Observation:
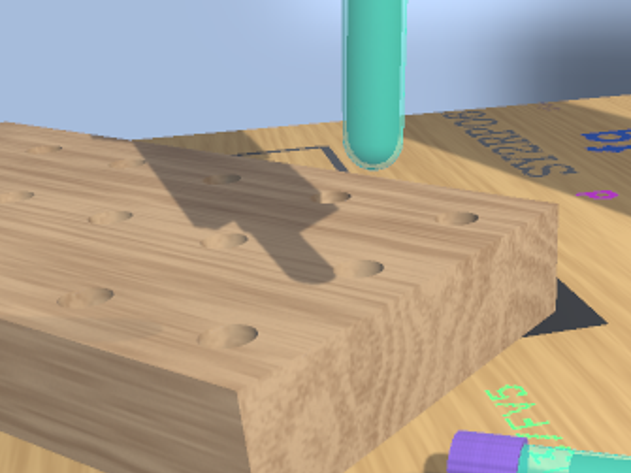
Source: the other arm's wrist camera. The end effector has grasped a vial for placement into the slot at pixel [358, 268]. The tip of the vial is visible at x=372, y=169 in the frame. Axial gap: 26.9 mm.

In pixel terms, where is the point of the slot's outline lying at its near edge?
x=358, y=278

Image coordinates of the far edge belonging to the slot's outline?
x=357, y=260

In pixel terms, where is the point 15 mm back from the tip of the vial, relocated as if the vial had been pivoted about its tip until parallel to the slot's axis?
x=364, y=61

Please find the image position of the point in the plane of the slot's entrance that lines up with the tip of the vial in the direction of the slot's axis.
x=385, y=334

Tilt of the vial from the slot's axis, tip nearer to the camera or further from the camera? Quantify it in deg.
0.8 degrees nearer

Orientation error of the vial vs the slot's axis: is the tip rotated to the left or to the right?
left

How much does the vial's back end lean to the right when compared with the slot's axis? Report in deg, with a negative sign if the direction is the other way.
+5.4

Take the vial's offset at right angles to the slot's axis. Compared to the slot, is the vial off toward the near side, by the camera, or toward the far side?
Toward the near side, 32 mm.
